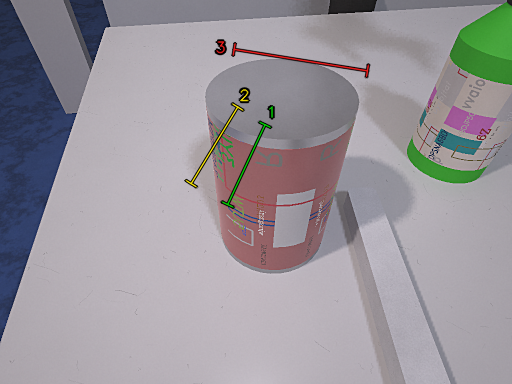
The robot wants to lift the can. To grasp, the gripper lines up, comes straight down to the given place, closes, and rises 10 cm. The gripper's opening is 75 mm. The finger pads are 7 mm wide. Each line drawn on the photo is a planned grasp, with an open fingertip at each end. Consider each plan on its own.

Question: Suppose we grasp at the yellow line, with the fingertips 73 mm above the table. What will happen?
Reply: It slips out as the fingers close.

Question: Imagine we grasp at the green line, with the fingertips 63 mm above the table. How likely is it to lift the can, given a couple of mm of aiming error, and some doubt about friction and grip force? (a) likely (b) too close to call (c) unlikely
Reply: a

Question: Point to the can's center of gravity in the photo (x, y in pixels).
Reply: (275, 174)
